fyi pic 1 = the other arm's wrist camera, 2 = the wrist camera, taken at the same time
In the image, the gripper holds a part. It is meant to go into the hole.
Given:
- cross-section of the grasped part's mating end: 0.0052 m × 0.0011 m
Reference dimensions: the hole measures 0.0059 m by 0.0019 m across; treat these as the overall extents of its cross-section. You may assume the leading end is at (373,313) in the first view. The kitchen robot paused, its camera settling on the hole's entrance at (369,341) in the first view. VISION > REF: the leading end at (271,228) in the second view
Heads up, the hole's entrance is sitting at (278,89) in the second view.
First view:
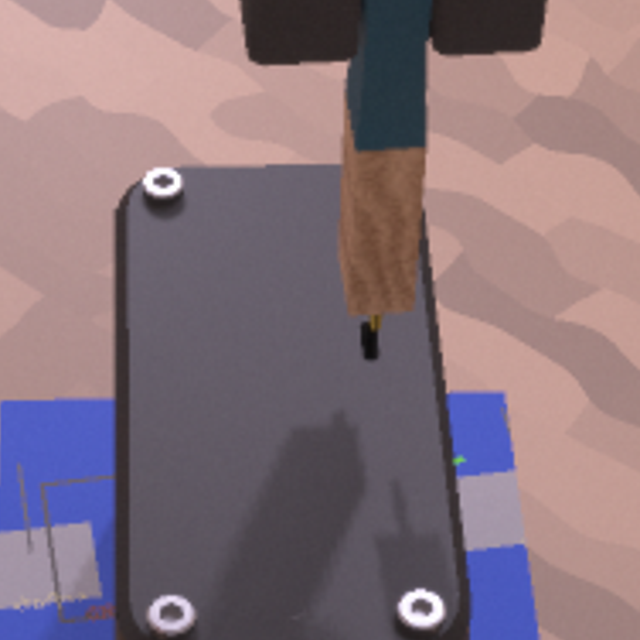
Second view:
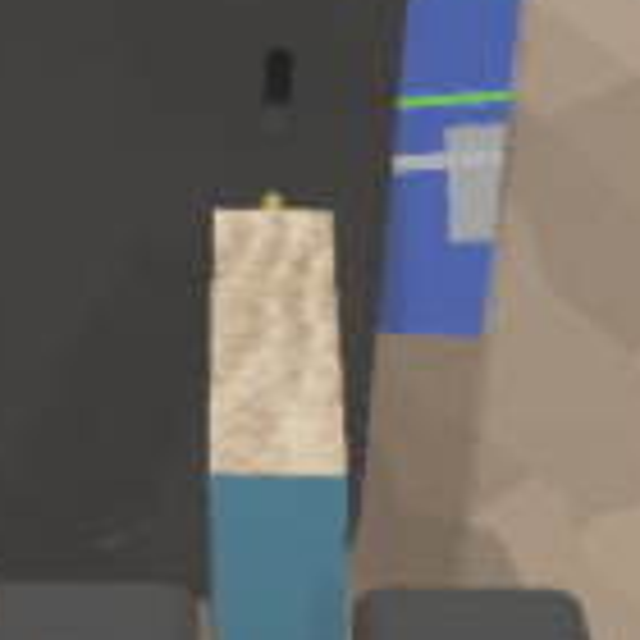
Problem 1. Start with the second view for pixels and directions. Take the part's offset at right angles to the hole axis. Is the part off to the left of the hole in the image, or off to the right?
It's off to the left.
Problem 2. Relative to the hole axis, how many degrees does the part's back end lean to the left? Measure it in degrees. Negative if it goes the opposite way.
+1
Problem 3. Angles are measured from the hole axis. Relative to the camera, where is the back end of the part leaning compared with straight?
Away from the camera
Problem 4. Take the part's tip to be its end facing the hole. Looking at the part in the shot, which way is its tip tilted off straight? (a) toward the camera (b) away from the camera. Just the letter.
a
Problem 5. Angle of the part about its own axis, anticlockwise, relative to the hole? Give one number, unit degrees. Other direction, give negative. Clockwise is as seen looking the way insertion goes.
+3
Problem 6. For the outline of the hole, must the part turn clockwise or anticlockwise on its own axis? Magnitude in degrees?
Clockwise, 3°
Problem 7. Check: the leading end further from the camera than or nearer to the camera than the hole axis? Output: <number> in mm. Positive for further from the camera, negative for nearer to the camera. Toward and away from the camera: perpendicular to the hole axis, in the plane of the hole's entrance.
+4.6
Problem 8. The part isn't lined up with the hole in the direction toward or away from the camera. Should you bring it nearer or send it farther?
Nearer
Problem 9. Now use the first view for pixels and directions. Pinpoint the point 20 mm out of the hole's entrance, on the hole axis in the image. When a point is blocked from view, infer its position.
(380,205)
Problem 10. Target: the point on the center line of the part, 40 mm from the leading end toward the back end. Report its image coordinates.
(391,14)
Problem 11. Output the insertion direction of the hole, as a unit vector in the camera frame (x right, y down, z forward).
[-0.01, 0.62, 0.78]
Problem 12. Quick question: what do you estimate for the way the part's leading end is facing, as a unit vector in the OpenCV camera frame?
[0.00, 0.60, 0.80]
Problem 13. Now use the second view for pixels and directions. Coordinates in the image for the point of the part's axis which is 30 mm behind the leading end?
(278,580)
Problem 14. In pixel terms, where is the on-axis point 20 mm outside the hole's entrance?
(289,264)
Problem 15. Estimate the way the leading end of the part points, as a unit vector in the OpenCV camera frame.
[0.07, -0.39, 0.92]
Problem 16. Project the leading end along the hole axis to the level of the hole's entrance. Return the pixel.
(267,151)
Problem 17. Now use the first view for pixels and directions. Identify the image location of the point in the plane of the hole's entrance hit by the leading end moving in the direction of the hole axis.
(368,372)
